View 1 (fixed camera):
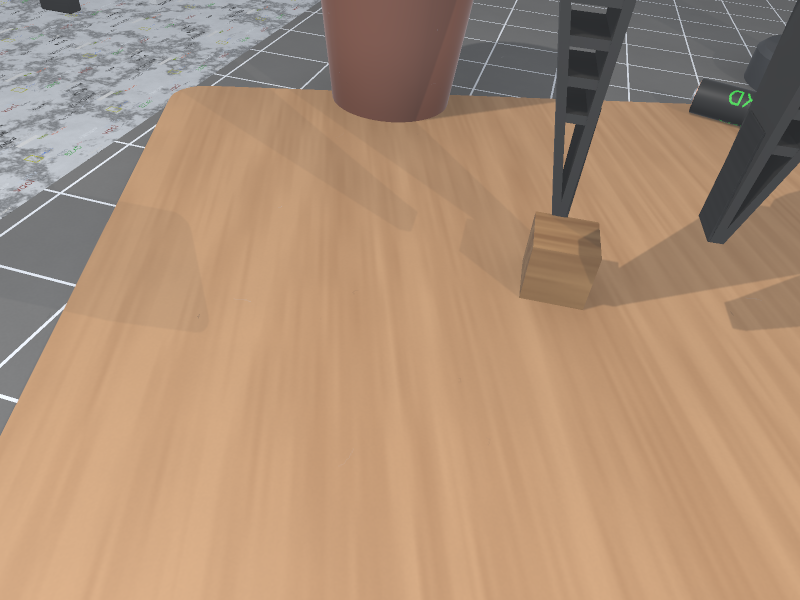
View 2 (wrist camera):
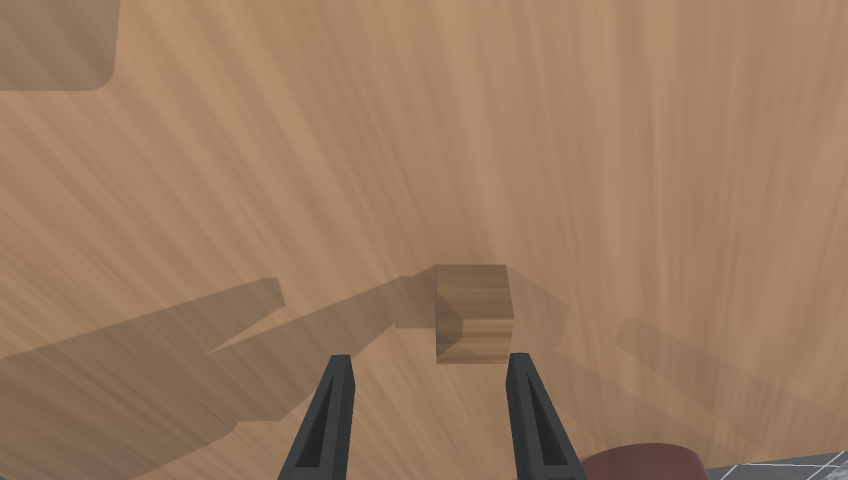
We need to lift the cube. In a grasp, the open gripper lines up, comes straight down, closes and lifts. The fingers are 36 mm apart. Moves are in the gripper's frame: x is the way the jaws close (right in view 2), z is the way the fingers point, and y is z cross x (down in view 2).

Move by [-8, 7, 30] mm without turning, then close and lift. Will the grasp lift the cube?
No.

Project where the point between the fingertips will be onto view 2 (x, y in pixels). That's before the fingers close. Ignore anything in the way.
[402, 293]

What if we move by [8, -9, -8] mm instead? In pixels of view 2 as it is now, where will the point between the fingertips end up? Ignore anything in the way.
[467, 376]

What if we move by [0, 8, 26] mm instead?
[429, 306]
